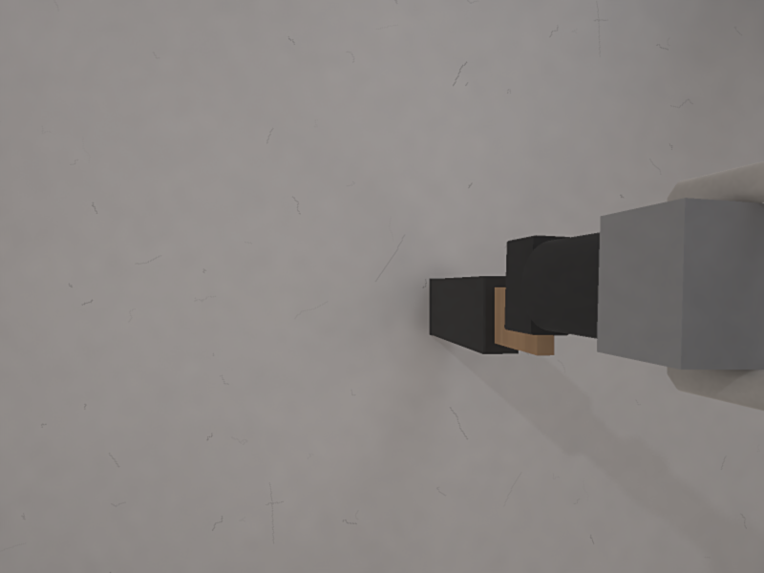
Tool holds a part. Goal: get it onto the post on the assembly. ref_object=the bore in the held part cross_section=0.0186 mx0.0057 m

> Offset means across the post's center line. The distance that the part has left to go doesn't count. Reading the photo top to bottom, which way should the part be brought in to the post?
Toward the bottom
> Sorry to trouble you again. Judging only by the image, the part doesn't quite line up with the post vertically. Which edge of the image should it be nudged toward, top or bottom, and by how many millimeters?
Bottom, 8.7 mm
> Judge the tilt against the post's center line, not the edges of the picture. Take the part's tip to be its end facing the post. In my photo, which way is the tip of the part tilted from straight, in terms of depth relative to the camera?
Toward the camera
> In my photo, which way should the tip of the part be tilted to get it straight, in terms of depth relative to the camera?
Away from the camera
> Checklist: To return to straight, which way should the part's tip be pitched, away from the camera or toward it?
The tip should be pitched 2° away from the camera.
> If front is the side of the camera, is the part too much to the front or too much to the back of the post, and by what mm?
Too much to the front, 7.7 mm.
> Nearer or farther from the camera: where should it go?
farther
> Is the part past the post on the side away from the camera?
No
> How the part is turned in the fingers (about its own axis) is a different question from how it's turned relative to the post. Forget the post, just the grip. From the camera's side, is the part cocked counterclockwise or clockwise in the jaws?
clockwise
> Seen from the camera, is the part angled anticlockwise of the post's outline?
No
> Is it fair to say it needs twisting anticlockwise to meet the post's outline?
Yes
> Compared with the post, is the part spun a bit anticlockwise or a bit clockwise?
clockwise
